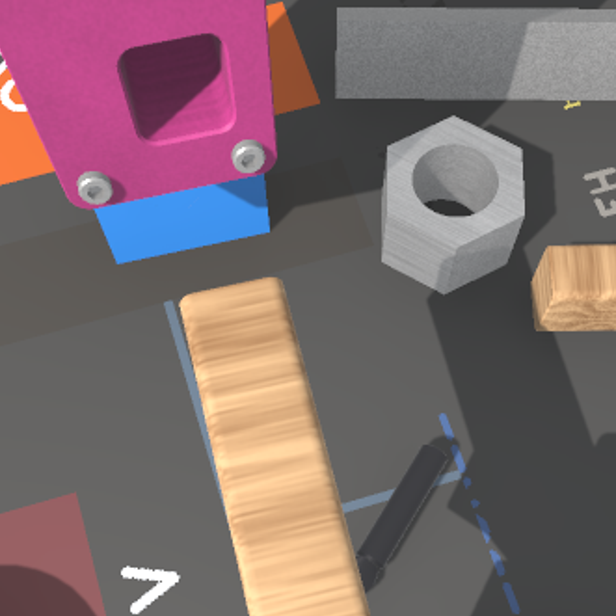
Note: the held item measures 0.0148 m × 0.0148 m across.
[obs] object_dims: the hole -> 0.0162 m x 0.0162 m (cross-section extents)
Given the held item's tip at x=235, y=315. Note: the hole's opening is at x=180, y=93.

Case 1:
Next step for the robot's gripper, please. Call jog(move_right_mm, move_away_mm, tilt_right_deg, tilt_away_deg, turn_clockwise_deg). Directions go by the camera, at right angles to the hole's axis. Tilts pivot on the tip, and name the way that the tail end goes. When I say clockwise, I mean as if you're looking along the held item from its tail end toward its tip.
jog(-0.2, -0.1, 0, 0, 0)
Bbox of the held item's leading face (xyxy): [180, 274, 284, 352]
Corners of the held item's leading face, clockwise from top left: x=180, y=295, x=278, y=274, x=284, y=333, x=197, y=352
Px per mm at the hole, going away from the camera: 5.9
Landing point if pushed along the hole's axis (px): x=181, y=94
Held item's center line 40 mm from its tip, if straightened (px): x=297, y=570
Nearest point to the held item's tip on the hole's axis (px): x=234, y=315
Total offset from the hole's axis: 0.3 mm
